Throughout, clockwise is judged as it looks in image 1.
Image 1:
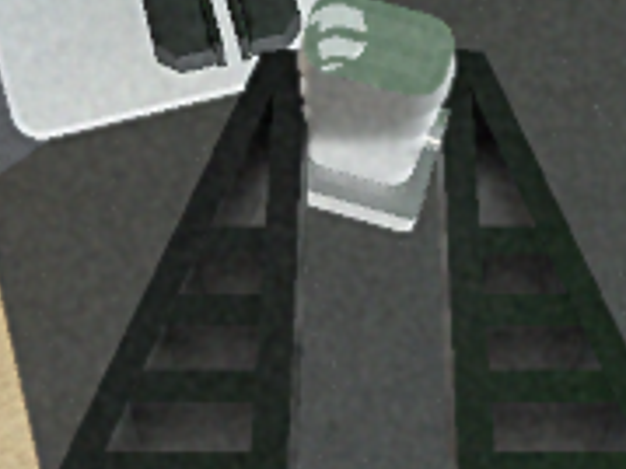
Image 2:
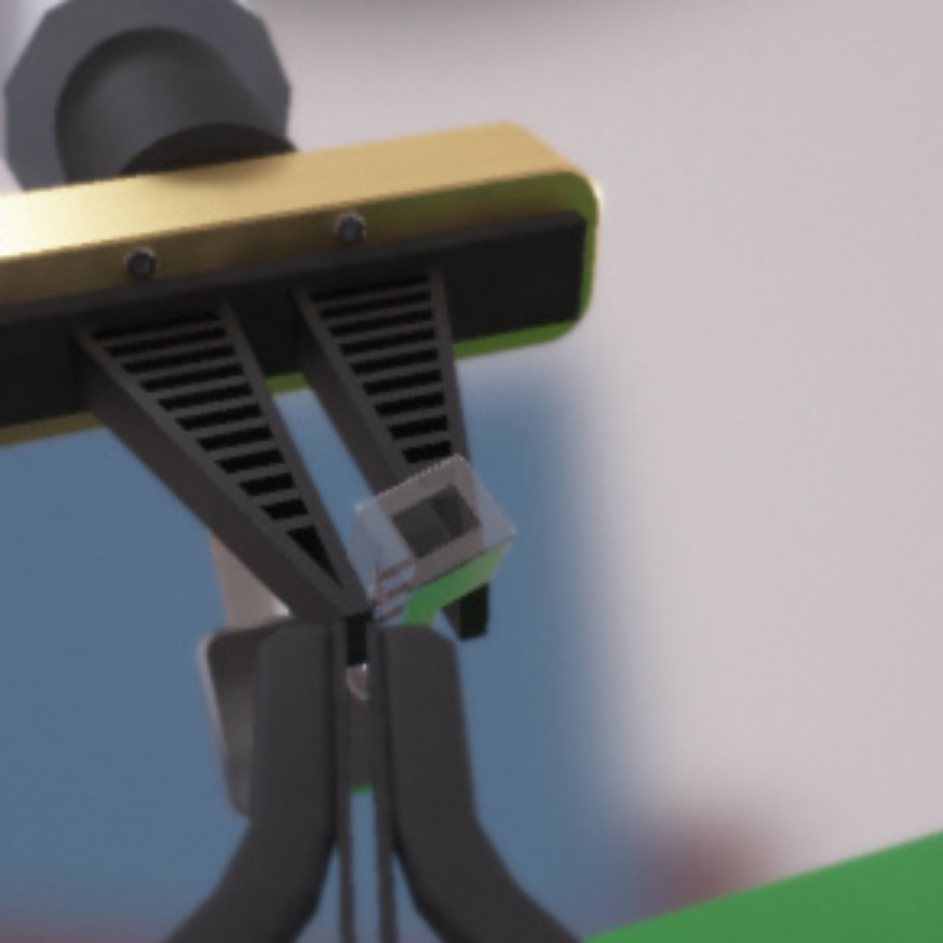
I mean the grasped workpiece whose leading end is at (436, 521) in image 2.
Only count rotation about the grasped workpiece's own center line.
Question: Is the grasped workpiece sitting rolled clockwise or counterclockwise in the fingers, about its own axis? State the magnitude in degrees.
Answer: clockwise, 16 deg

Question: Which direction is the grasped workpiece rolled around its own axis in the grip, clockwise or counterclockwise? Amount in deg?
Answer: clockwise, 16 deg
